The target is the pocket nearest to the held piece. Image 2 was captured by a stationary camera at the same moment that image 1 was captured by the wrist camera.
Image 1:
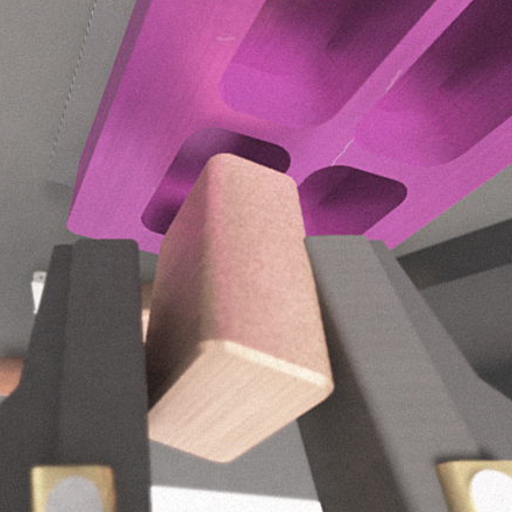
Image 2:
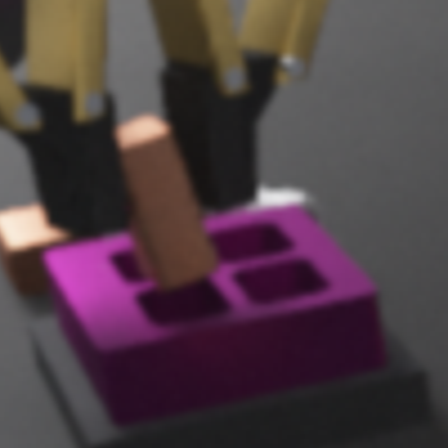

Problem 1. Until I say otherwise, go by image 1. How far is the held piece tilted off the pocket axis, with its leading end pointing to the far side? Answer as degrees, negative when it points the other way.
9

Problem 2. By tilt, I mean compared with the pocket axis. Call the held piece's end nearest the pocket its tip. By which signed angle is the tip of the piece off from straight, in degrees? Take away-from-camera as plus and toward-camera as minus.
+9°

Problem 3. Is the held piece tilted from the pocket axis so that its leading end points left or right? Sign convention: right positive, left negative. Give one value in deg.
5

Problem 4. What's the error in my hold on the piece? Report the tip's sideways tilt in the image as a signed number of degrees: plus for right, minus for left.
5°

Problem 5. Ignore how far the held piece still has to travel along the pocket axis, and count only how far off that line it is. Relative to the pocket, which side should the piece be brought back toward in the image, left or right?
Left

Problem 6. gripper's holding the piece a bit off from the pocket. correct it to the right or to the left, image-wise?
to the left

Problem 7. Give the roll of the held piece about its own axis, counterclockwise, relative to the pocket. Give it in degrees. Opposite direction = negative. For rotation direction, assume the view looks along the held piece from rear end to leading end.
1

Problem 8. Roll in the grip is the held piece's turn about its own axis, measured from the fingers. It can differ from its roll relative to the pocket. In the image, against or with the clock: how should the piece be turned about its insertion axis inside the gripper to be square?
against the clock

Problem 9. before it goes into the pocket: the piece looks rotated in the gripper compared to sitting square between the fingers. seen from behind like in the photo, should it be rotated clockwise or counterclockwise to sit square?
counterclockwise
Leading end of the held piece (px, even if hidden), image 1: (222, 216)
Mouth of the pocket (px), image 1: (209, 194)
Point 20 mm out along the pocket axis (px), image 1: (218, 295)
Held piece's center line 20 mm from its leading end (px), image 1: (220, 319)
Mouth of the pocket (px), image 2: (182, 301)
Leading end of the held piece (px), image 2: (181, 272)
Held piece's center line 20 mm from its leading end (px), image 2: (150, 187)
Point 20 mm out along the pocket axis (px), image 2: (166, 214)
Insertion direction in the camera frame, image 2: [0.12, 0.90, 0.42]
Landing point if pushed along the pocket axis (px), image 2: (186, 298)
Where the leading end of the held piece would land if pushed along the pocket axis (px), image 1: (219, 190)

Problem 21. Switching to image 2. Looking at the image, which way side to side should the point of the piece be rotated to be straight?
Left

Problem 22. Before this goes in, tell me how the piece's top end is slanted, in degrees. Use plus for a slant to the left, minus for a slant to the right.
+10°
